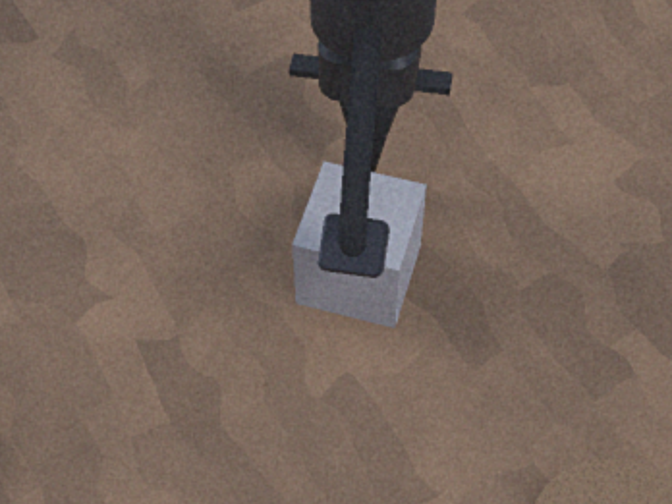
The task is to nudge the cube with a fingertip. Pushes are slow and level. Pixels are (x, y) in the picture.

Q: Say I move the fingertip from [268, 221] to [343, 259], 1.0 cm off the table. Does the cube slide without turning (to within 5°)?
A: Yes.
